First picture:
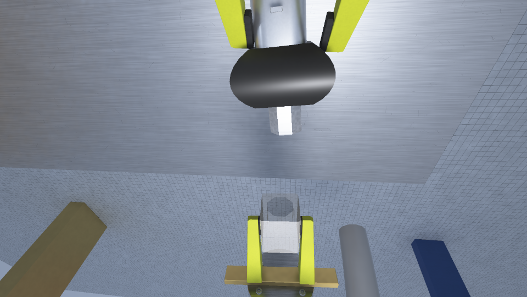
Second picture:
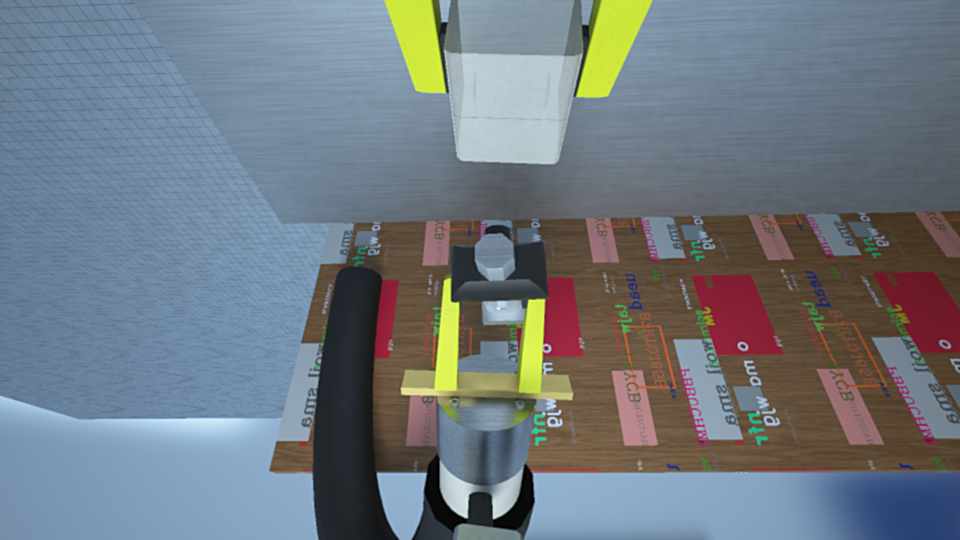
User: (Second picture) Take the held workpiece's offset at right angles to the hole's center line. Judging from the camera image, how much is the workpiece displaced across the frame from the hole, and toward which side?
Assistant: 3.4 mm toward the left

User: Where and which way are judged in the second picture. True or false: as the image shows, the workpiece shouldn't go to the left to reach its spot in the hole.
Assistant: True

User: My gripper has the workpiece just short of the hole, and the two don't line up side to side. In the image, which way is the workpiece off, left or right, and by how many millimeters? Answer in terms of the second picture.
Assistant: Left, 3.4 mm

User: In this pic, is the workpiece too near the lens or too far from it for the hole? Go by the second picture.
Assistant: Too near

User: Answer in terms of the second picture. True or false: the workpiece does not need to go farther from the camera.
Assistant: False

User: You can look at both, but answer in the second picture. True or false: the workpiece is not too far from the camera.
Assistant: True

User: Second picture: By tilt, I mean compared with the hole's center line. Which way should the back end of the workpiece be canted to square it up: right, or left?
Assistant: It should be canted left.

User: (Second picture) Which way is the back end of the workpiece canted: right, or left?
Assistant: It's canted right.

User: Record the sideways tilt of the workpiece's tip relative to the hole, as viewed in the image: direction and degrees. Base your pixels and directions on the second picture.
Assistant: Left, 4°

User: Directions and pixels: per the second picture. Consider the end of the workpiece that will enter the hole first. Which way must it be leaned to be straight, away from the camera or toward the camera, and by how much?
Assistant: Away from the camera, 4°
